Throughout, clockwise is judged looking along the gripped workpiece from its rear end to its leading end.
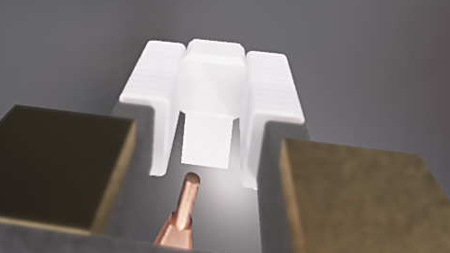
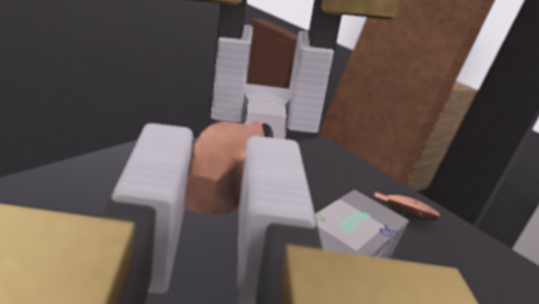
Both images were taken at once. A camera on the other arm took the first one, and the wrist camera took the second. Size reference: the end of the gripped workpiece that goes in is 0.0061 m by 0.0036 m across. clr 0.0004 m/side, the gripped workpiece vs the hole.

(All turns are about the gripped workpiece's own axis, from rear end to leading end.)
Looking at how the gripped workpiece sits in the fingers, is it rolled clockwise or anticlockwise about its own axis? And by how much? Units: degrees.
clockwise, 1°
